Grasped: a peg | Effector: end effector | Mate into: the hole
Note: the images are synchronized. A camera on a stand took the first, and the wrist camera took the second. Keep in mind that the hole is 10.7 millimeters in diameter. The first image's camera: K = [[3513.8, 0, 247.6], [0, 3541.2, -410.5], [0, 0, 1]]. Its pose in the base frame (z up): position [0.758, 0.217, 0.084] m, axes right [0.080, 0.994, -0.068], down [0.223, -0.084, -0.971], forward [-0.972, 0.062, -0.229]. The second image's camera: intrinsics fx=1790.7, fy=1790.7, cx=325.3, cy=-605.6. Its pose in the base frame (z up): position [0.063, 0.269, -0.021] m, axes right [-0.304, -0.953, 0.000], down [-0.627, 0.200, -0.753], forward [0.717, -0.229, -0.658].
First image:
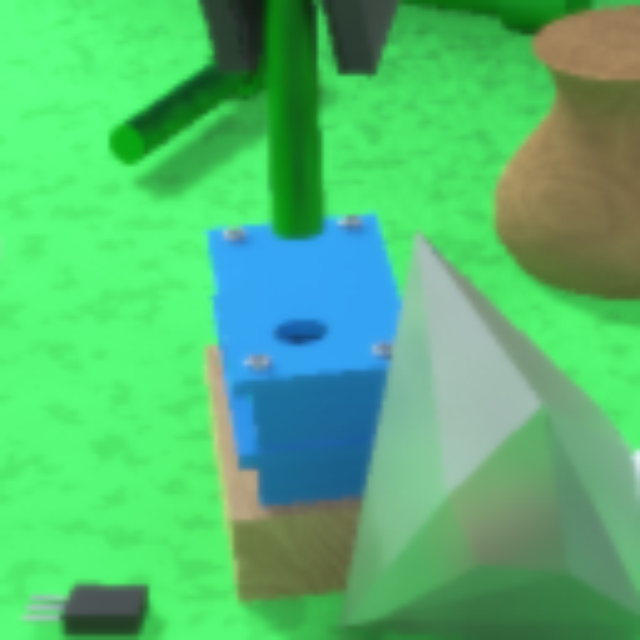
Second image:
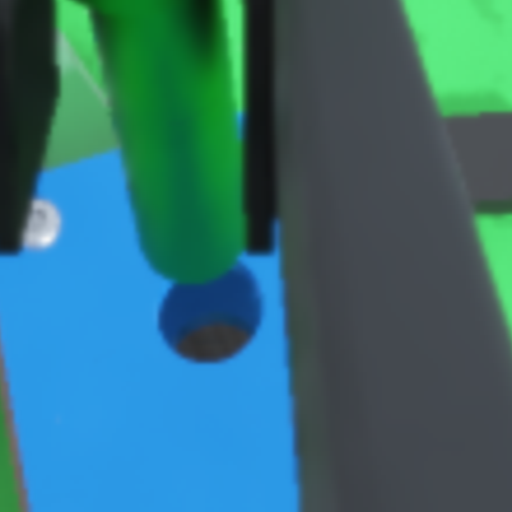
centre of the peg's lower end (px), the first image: (298, 229)
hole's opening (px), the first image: (301, 331)
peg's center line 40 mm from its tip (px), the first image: (289, 28)
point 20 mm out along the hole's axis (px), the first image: (294, 233)
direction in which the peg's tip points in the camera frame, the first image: [0.04, 0.98, 0.21]
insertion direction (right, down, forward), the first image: [0.07, 0.97, 0.23]
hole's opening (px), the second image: (209, 307)
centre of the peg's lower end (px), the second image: (193, 226)
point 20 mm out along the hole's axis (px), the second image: (200, 216)
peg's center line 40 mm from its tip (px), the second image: (157, 7)
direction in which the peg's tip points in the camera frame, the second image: [0.02, 0.73, 0.68]
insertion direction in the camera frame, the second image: [0.00, 0.75, 0.66]
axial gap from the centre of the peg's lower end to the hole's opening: 2.0 cm
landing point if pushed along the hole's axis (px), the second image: (203, 317)
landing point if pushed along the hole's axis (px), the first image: (304, 329)
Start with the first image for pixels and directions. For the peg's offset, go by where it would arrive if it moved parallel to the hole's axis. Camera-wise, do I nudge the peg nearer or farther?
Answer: nearer
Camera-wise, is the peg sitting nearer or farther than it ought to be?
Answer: farther
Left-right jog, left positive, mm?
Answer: 1 mm
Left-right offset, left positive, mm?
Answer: -1 mm
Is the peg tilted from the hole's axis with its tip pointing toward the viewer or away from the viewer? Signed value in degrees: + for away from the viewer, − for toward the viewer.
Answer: -1.2
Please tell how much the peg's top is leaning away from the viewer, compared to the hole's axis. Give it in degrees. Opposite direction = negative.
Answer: 1.2
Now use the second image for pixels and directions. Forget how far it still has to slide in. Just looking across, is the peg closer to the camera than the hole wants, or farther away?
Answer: closer
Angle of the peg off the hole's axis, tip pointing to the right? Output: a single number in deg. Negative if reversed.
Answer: 1.4
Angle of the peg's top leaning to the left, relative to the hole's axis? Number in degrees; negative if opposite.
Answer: 1.4
